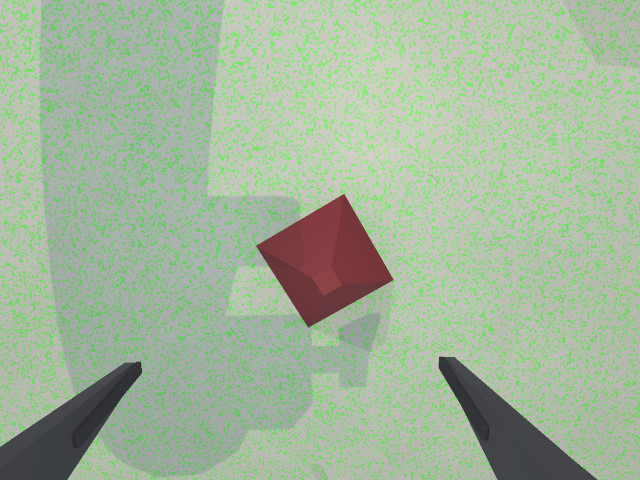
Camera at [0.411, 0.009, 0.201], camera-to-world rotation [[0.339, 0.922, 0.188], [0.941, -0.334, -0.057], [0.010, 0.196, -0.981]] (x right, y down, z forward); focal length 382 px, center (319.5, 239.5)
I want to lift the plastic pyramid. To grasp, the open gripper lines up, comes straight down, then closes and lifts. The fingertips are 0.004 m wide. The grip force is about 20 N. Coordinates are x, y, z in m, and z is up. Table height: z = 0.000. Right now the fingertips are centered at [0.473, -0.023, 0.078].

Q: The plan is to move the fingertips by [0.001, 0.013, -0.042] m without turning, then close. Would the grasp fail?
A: Yes.
